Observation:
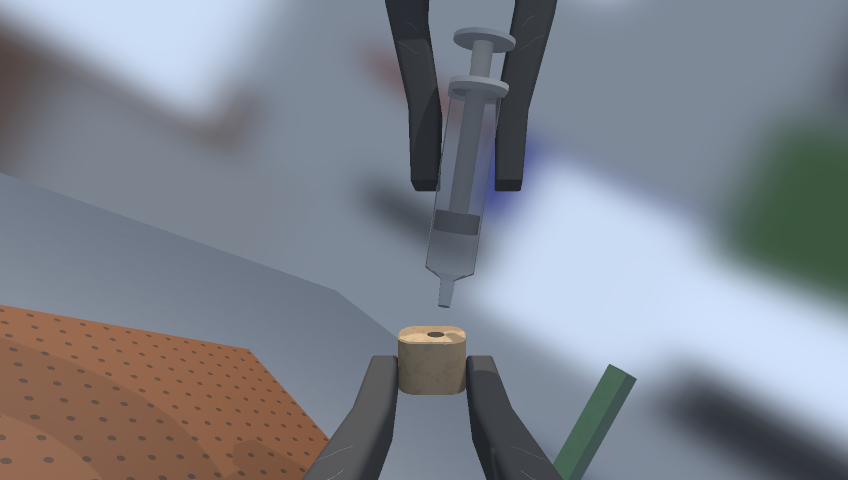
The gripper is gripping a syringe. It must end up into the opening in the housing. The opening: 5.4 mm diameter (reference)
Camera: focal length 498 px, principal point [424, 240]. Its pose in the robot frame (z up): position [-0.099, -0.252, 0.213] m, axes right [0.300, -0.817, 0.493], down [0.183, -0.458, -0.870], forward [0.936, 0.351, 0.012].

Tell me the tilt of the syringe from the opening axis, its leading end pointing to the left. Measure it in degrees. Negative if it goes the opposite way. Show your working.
Leading end at [443, 306]
50 mm back along its center line: [467, 148]
If it were straight, that would be at [443, 146]
The difference has a component of 24.2 px to the right
At about 3.27 px/mm, that's 24.2 / 3.27 = 7.4 mm
Its tail end leans asin(7.4 / 50) = 9° that way, so its leading end points to the left
Answer: 9
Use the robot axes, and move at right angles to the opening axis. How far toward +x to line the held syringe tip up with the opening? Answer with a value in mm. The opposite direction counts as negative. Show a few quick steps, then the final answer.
Move to the right ≈ -2.5 mm, along [0.27, -0.83, 0.49]
Move away from the viewer ≈ -7.1 mm, along [0.91, 0.38, 0.14]
x: -2.5 × 0.27 + -7.1 × 0.91 = -7.1 mm
Answer: -7.1
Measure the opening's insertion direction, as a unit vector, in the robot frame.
[0.30, -0.41, -0.86]
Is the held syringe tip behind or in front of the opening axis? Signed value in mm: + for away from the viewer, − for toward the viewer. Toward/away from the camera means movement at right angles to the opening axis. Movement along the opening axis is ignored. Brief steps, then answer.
Leading end at [443, 306], opening at [435, 334]
Gap along the axis ≈ 6.9 mm
Pushed straight in, it lands at [443, 327]
Its miss has a component of 7.0 px away from the viewer
Scale that way ≈ 0.99 px/mm
Offset = 7.0 / 0.99 = 7.1 mm
Answer: 7.1
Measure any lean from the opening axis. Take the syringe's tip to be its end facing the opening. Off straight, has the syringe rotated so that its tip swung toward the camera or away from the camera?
Toward the camera
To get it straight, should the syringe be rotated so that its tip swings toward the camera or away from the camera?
Away from the camera
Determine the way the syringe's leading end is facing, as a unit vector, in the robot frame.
[0.22, -0.30, -0.93]
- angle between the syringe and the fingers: 18°
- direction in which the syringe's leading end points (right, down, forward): [-0.14, 0.99, 0.09]
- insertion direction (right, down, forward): [0.01, 0.99, 0.13]
